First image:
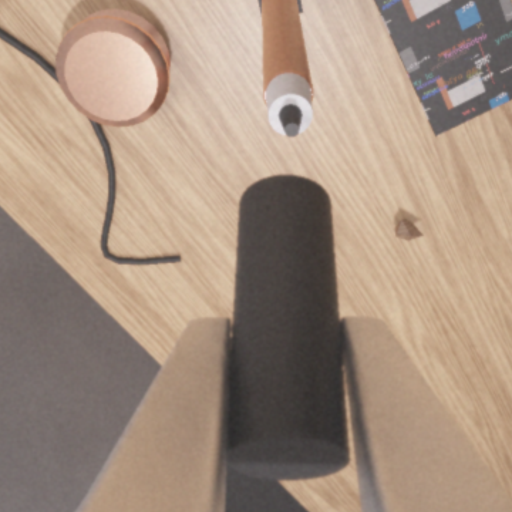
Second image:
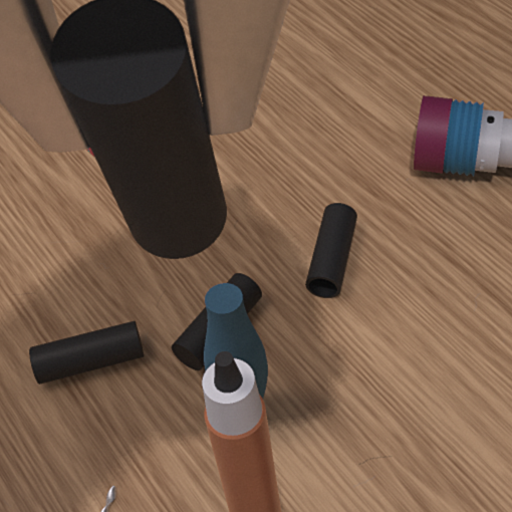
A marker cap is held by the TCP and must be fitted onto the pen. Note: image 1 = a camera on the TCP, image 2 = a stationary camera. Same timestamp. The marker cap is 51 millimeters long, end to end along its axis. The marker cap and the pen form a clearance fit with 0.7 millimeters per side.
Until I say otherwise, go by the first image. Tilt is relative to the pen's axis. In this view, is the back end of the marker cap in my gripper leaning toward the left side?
Yes
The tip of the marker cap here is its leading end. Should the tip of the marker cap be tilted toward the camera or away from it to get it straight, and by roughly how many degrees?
Away from the camera, 15°
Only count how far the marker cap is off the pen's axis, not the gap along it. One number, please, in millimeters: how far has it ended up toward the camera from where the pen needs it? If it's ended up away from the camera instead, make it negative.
+4.9 mm
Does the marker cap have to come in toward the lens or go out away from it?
out
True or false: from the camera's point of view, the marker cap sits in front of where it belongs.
True
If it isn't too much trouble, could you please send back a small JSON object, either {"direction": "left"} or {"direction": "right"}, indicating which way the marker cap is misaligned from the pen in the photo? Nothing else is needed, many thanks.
{"direction": "left"}
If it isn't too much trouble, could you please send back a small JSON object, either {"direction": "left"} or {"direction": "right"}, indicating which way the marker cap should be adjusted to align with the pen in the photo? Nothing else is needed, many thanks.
{"direction": "right"}
